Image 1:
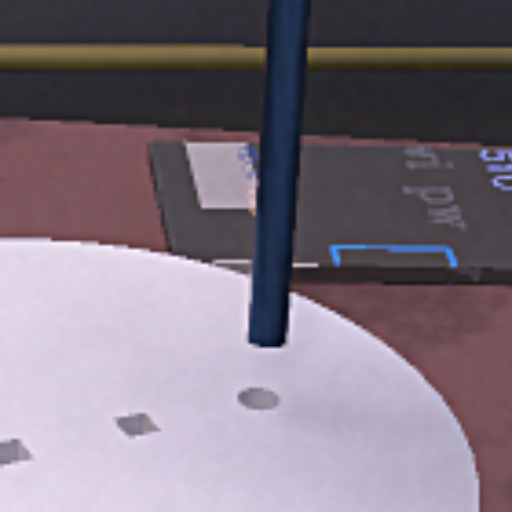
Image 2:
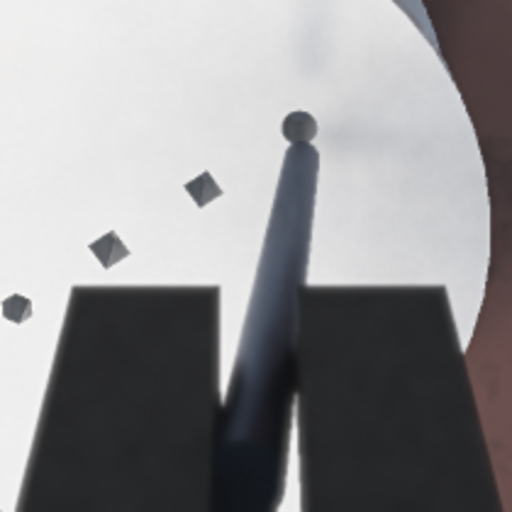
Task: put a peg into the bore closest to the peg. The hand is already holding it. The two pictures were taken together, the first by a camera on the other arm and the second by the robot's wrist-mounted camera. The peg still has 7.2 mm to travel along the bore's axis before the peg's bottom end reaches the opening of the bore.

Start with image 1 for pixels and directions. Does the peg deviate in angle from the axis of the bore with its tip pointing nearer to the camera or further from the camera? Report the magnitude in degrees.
13° nearer
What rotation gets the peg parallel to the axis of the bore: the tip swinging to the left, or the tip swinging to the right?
left
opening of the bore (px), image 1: (258,399)
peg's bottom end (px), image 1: (267,341)
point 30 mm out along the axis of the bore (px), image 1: (289,132)
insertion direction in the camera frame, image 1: [-0.08, 0.78, 0.62]
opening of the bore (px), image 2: (299,128)
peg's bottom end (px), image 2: (301,159)
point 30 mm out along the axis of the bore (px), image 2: (303,269)
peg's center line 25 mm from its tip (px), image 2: (290,225)
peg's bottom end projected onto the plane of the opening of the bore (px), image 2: (301,131)
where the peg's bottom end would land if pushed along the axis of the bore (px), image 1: (260,401)
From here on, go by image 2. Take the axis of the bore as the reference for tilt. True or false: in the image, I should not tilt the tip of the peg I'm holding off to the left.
False
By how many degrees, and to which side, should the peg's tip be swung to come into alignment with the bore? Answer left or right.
3 degrees, left
